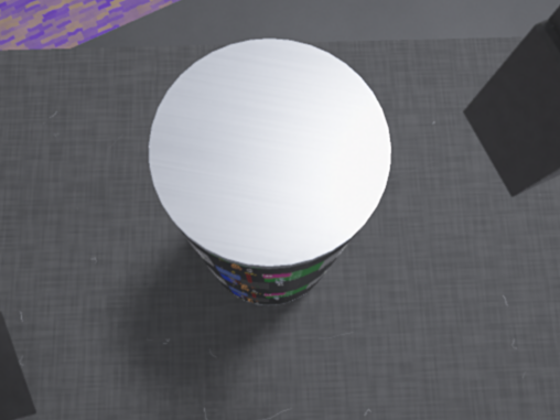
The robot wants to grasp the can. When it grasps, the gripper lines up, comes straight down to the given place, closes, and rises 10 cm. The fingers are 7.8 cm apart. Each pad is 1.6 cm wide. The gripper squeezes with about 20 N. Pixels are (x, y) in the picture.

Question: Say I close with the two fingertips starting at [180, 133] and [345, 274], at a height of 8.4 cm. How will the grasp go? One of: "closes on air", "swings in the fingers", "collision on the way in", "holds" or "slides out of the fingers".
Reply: holds
